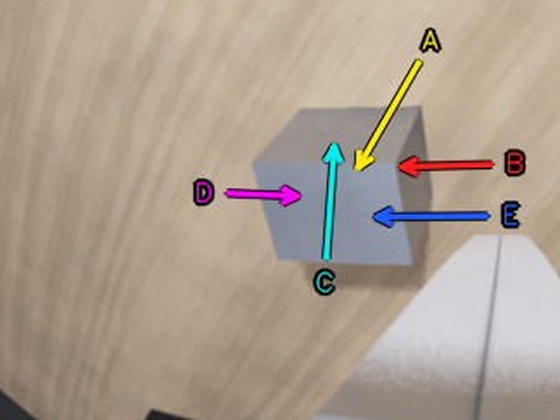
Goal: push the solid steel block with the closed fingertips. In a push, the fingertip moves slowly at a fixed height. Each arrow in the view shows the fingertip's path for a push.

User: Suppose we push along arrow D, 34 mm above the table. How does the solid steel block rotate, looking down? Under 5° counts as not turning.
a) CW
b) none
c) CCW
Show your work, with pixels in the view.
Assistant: The push goes from [228, 193] to [297, 196].
In the view, it goes mostly right.
The center of mass is at [350, 181]. Projected to the push's height, it's at [342, 196].
The push's line passes through the center of mass.
Pushing right, through the center of mass, slides it with almost no turn.
Answer: b
